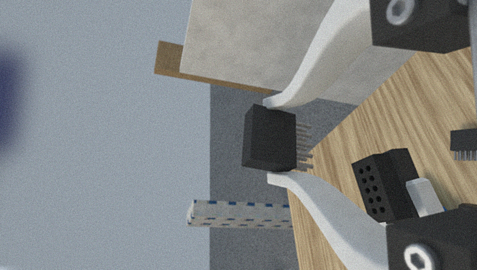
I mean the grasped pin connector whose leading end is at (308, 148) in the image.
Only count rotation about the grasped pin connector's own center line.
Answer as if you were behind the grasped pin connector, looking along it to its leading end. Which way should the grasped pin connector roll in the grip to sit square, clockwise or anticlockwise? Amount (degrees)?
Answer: Clockwise, 20 degrees
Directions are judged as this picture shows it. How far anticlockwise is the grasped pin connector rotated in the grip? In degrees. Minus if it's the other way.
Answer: 20
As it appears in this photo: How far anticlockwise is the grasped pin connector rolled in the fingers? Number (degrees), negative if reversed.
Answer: 20
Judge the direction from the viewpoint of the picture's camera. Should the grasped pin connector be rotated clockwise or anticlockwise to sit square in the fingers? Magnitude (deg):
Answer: Clockwise, 20 degrees
